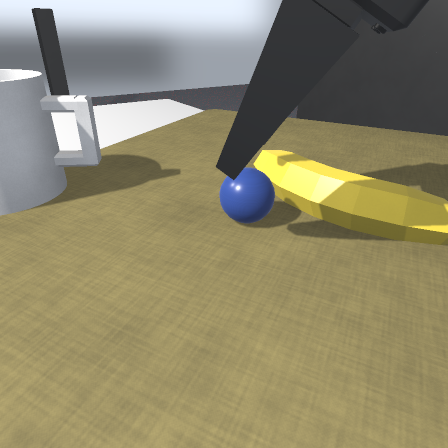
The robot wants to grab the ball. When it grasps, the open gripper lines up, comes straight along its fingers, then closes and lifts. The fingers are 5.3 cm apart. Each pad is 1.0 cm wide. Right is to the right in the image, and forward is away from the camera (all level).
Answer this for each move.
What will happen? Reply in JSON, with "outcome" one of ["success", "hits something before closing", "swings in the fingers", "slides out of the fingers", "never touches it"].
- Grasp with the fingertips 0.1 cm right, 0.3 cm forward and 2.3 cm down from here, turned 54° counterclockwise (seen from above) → {"outcome": "success"}
